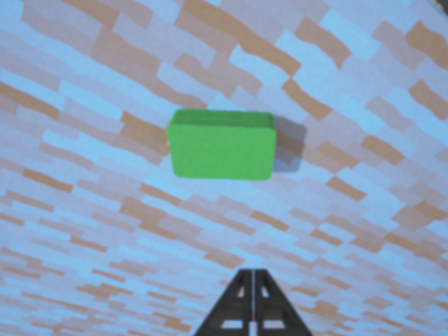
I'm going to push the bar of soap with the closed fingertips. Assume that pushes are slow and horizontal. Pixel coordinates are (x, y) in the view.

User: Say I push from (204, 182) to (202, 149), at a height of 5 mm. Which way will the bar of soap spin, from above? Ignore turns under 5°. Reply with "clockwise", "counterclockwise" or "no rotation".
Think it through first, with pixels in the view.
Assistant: In the view, it goes mostly up.
The center of mass is at (223, 145). Projected to the push's height, it's at (224, 141).
The push's line passes left of the center of mass.
Pushing up, left of the center of mass, turns it clockwise.
Answer: clockwise
